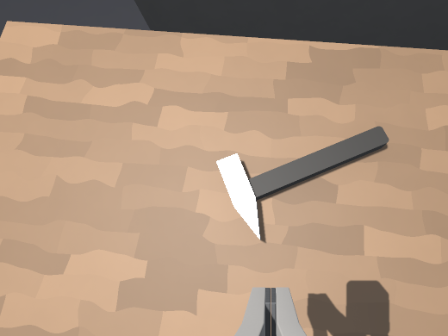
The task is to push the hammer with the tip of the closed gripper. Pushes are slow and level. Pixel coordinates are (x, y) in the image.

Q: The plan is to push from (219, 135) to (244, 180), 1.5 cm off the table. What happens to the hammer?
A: It slides along with almost no turn.
